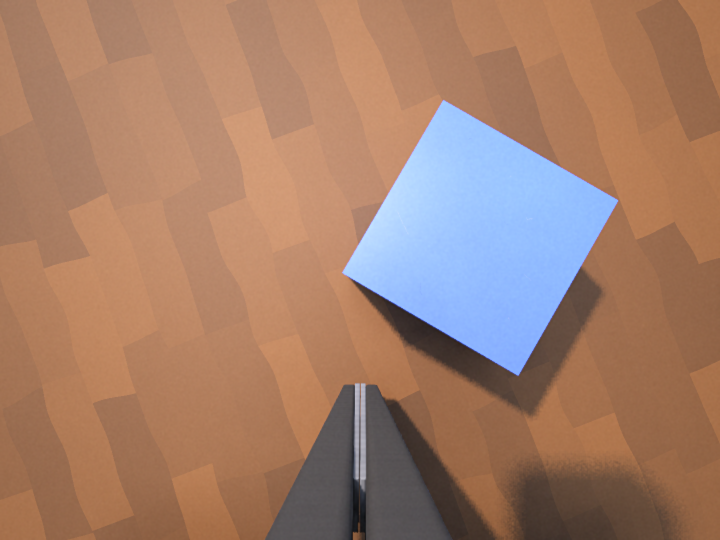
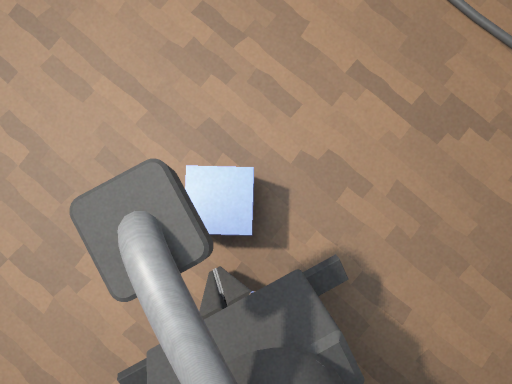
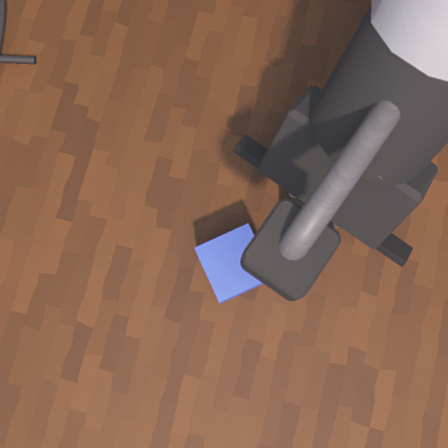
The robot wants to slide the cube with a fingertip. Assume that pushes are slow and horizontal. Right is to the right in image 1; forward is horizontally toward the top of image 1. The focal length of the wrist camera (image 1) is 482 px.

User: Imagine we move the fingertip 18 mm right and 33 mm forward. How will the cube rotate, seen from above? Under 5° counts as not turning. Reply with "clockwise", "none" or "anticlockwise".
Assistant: none
